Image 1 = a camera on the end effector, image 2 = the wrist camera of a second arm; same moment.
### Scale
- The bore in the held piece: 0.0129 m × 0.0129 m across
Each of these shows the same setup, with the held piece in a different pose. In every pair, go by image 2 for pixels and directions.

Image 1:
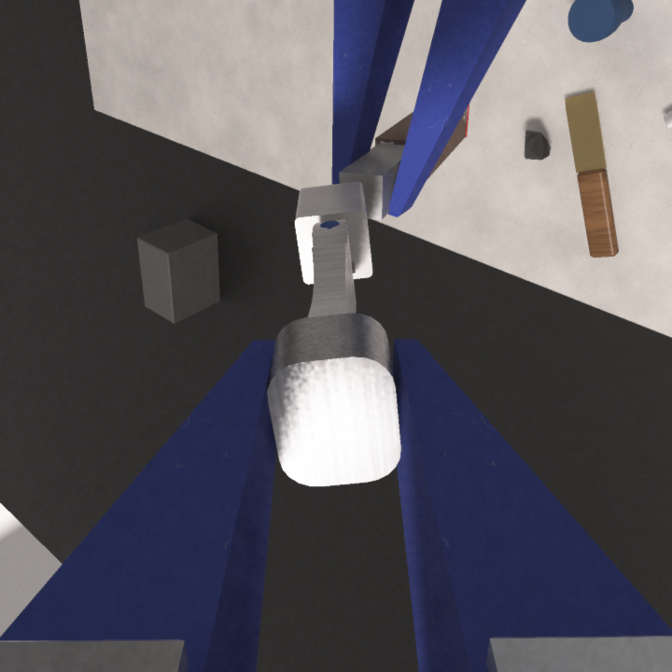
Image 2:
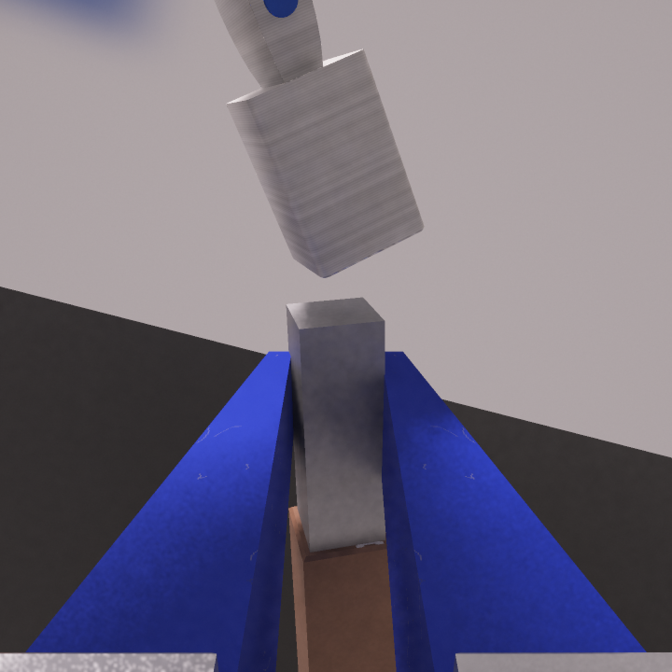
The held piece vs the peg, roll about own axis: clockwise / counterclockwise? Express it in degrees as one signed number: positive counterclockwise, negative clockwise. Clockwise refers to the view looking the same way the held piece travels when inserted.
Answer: 6
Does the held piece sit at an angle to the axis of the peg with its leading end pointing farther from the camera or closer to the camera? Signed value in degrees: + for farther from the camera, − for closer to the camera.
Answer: 5

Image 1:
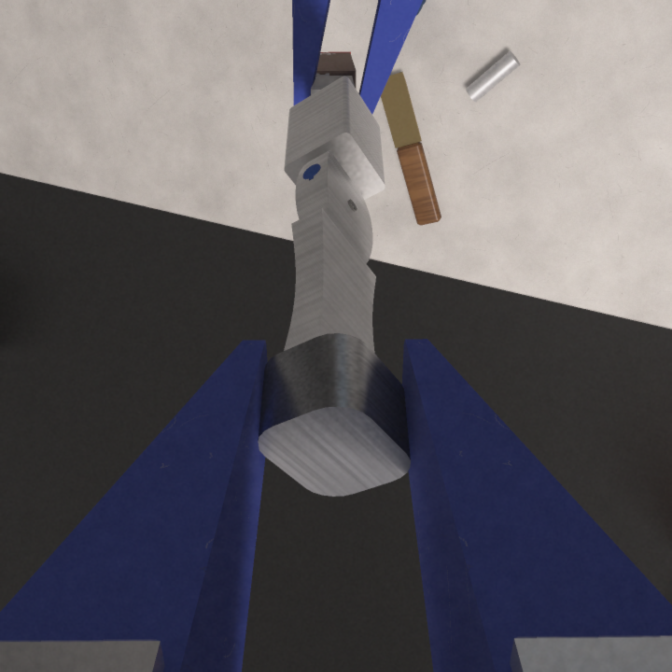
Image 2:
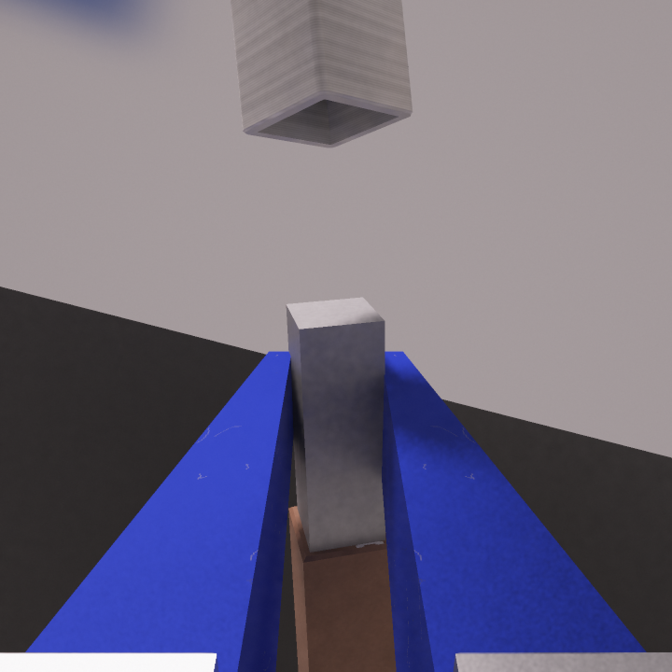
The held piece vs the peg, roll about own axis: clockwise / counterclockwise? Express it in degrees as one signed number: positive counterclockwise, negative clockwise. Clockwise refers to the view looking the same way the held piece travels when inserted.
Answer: 32
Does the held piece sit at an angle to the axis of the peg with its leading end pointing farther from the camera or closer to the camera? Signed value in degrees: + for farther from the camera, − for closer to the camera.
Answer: -20

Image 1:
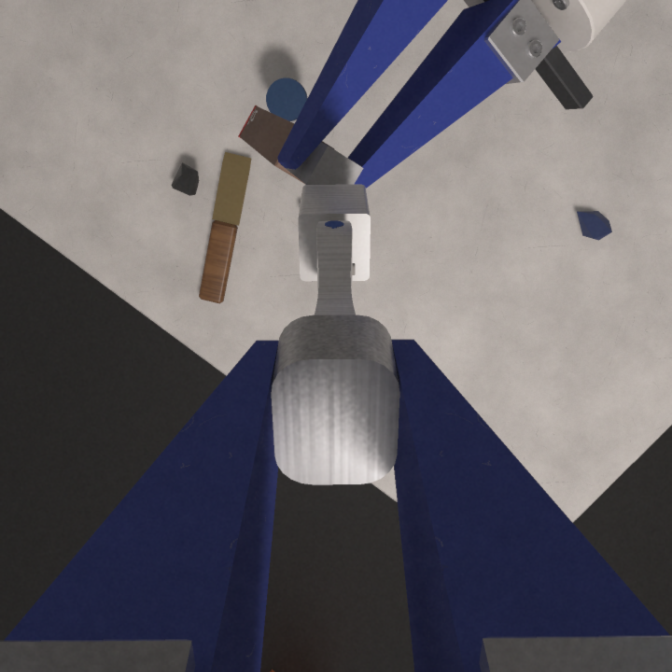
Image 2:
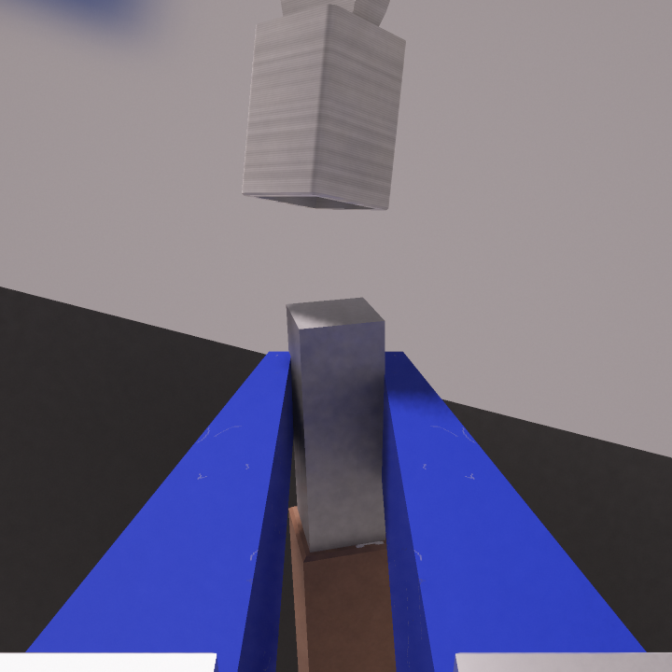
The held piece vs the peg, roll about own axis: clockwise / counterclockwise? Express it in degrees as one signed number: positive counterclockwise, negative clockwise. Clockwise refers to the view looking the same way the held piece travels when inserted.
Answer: 33
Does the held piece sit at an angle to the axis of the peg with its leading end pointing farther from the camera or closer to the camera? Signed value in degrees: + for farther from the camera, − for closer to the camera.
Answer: -14
